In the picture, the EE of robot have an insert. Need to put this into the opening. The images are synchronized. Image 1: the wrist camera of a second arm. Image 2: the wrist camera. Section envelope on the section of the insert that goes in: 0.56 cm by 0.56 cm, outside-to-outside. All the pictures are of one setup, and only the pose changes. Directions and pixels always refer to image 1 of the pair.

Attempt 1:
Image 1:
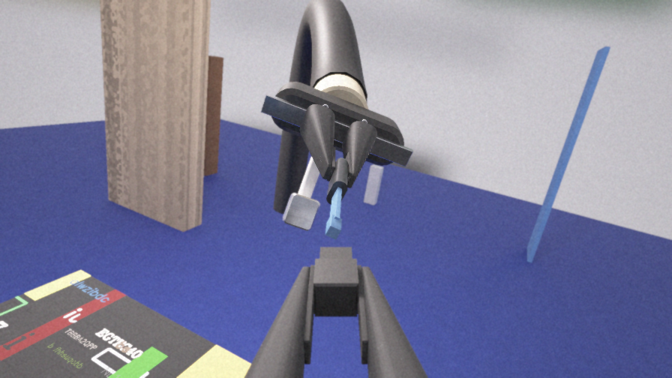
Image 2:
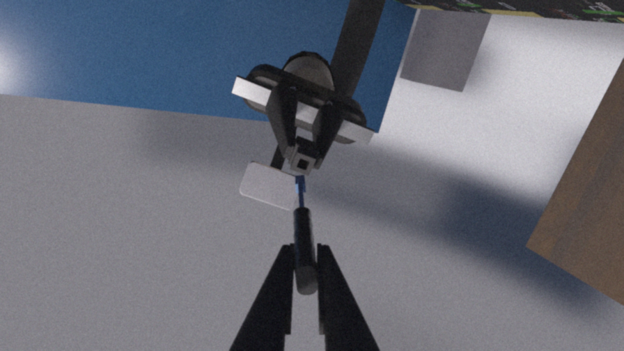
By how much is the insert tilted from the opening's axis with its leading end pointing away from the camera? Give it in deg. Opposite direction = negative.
-3
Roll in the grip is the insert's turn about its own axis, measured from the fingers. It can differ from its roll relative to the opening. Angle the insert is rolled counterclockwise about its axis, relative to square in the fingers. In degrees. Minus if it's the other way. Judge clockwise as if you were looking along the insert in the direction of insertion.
4
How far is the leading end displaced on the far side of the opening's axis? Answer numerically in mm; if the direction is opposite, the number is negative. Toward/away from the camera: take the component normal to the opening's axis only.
0
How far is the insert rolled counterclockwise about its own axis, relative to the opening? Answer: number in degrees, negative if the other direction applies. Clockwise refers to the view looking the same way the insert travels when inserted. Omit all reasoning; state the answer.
26
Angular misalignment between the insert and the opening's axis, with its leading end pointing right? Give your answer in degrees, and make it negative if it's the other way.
-2
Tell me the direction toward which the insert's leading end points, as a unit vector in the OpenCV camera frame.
[-0.04, 0.41, -0.91]

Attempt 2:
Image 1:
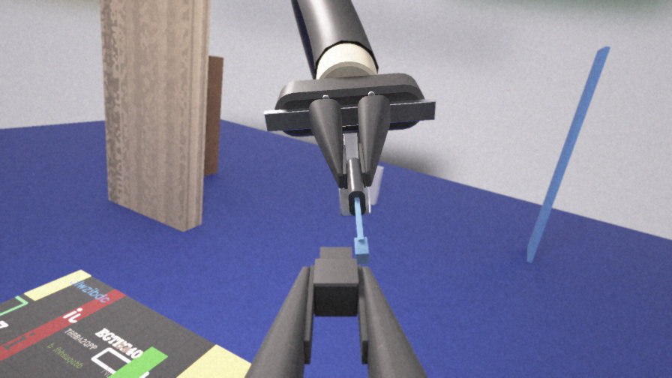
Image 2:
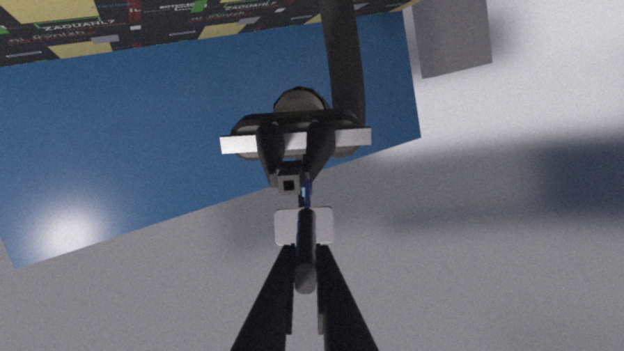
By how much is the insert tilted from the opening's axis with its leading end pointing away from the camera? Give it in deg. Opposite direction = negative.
4
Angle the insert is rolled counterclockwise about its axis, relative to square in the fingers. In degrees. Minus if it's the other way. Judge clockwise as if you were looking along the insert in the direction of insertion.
0
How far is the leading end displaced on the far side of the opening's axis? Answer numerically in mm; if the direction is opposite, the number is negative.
2
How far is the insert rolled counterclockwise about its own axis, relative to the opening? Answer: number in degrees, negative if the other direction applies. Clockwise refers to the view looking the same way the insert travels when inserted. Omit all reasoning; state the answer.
-4
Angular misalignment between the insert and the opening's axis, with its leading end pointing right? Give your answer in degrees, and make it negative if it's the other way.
0
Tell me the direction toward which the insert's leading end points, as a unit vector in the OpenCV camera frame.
[0.01, 0.50, -0.86]

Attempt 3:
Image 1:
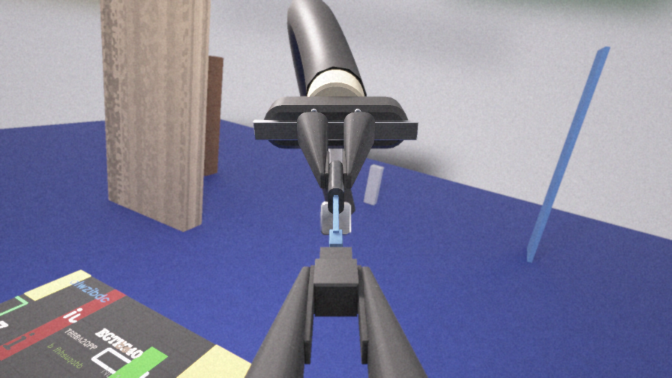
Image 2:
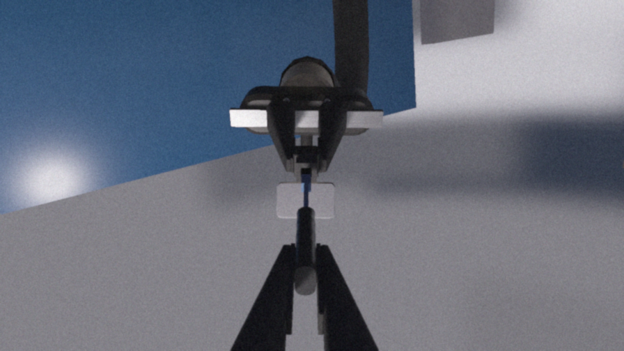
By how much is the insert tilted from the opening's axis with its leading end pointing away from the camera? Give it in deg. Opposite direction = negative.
0
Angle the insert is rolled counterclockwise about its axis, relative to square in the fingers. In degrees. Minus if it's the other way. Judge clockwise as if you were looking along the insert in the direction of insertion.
0
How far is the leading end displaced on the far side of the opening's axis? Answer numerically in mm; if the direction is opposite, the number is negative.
0
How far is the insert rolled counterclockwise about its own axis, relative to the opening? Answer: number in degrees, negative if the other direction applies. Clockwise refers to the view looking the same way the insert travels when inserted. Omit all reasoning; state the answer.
0
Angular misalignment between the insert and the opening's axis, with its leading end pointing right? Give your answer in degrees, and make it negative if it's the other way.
0
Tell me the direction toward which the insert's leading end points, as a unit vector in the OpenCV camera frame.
[0.00, 0.45, -0.89]

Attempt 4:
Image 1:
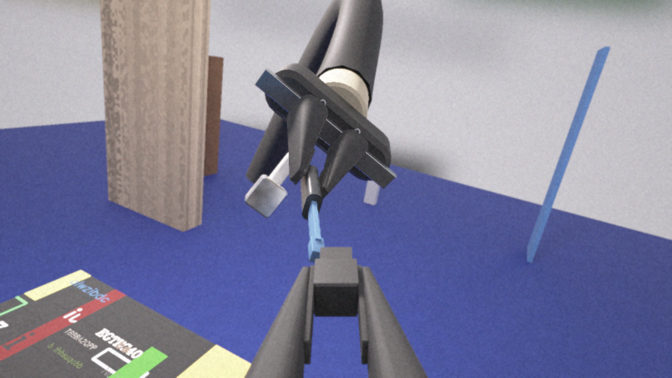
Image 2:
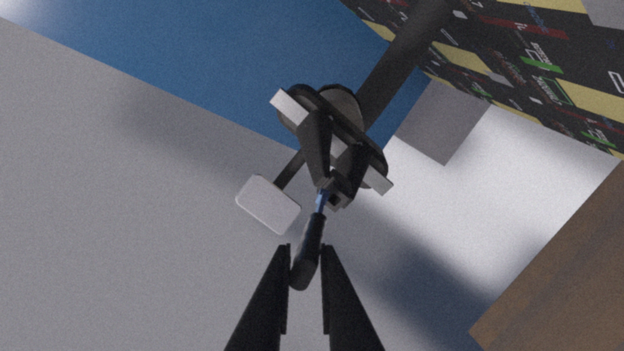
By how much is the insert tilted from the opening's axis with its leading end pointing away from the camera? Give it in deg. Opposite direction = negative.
-1
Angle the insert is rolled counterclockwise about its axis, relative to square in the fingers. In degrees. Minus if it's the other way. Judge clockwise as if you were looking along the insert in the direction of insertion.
-23
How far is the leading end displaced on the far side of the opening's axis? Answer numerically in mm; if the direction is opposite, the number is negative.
0
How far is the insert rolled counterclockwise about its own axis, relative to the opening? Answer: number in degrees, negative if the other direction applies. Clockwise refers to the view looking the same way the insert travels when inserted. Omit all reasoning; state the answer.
17
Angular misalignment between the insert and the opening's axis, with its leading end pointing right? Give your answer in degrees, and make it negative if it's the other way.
6
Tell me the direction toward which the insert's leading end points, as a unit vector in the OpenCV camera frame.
[0.10, 0.44, -0.89]

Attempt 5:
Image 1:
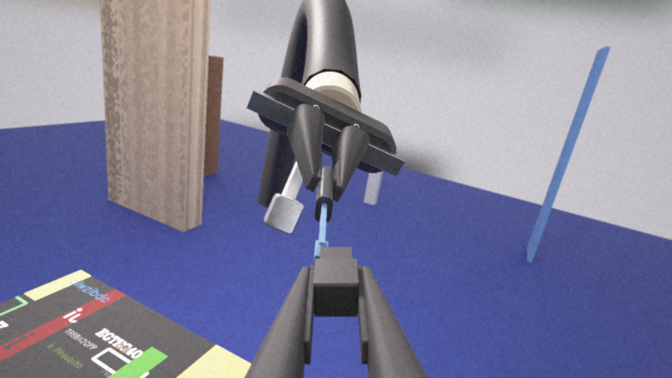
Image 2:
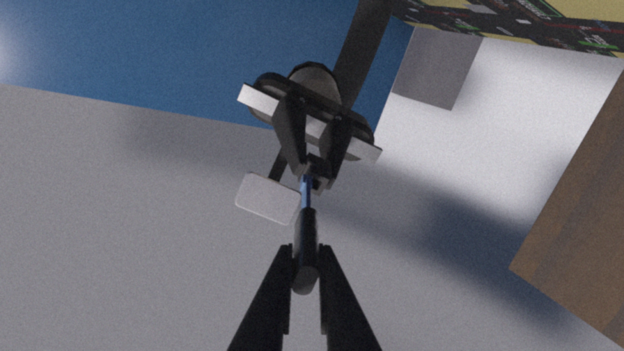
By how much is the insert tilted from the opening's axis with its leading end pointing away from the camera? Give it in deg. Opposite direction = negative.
0
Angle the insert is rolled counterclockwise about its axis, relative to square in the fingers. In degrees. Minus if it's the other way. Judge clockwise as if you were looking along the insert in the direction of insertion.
-18
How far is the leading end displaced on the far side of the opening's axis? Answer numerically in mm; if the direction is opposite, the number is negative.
1
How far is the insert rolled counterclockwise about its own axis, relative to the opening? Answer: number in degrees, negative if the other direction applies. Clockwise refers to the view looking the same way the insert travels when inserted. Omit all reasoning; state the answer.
7
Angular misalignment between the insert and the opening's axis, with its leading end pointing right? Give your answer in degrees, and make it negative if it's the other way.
0
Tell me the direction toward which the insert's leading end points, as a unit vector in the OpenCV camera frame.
[0.00, 0.45, -0.89]
